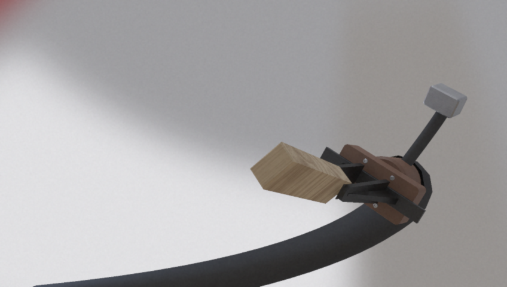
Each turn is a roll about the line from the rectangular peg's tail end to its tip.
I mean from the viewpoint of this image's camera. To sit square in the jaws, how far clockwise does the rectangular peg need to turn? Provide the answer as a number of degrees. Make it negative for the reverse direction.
-19
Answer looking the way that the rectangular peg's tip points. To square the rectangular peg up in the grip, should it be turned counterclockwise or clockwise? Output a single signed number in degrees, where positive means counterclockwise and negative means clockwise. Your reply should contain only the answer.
-19
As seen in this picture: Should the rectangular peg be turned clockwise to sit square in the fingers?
No
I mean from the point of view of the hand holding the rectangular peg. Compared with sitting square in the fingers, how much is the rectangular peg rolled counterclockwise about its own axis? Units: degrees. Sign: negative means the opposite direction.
19
